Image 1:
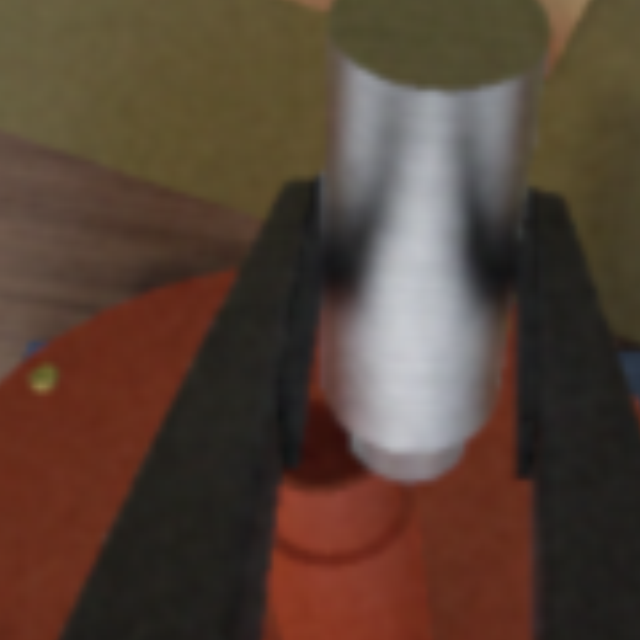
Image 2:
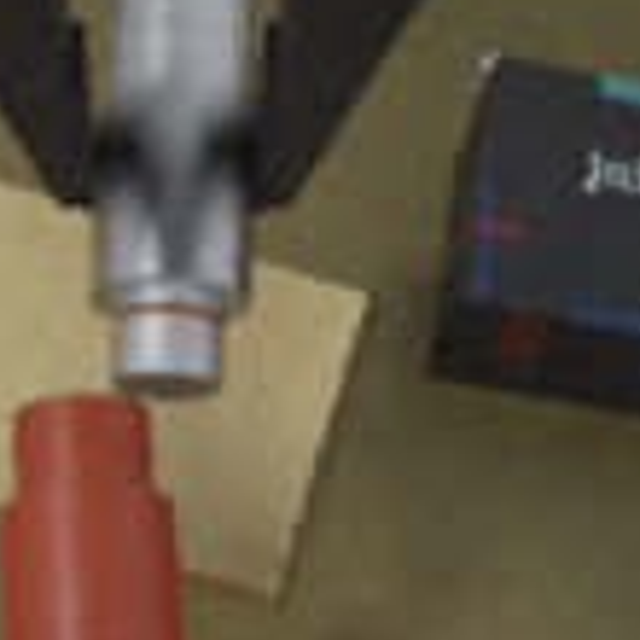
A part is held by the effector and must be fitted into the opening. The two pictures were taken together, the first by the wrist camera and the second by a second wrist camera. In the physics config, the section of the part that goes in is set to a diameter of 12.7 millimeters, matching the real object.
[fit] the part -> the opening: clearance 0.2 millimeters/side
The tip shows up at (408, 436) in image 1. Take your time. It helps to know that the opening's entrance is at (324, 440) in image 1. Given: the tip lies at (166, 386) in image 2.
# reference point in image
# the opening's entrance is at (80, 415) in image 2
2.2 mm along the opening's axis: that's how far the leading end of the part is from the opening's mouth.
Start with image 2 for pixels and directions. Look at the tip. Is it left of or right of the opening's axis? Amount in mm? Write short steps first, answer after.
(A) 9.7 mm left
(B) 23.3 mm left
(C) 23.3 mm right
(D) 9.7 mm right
Tip at (166, 386), opening at (80, 415)
Gap along the axis ≈ 2.2 mm
Pushed straight in, it lands at (167, 405)
Its miss has a component of 87.4 px right
Scale that way ≈ 9.02 px/mm
Offset = 87.4 / 9.02 = 9.7 mm
So: D

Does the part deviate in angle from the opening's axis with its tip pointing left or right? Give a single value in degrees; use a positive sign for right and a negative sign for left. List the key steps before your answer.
Tip at (166, 386)
30 mm back along its center line: (175, 140)
If it were straight, that would be at (149, 149)
The difference has a component of 25.8 px right
At about 8.54 px/mm, that's 25.8 / 8.54 = 3.0 mm
Its rear end leans asin(3.0 / 30) = 6° that way, so its tip points left
So: -6

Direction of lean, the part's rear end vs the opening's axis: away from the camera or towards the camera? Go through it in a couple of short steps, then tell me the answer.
Tip at (166, 386)
30 mm back along its center line: (175, 140)
If it were straight, that would be at (149, 149)
The difference has a component of 9.0 px towards the camera
At about 4.07 px/mm, that's 9.0 / 4.07 = 2.2 mm
Its rear end leans asin(2.2 / 30) = 4° that way, so its tip points away from the camera
So: Towards

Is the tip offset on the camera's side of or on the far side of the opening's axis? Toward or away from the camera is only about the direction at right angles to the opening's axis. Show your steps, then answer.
Image 2: tip at (166, 386), opening at (80, 415)
Image 1: tip at (408, 436), opening at (324, 440)
Let g be the gap along the axis, d the offset away from image 2's camera, and s the offset to the right in image 2
s ≈ 9.7 mm
In image 2 it looks 2.6 mm out along the axis: 0.95 g - 0.33 d + 0.01 s = 2.6
In image 1 it looks -1.0 mm out along the axis: 0.67 g + 0.73 d - 0.15 s = -1.0
Solving: g = 2.2 mm, d = -1.4 mm
So: Camera's side
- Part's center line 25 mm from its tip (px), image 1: (418, 281)
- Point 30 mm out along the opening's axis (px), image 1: (295, 236)
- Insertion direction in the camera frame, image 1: [-0.06, 0.75, 0.66]
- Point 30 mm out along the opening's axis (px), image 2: (68, 176)
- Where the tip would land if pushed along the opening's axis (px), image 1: (409, 450)
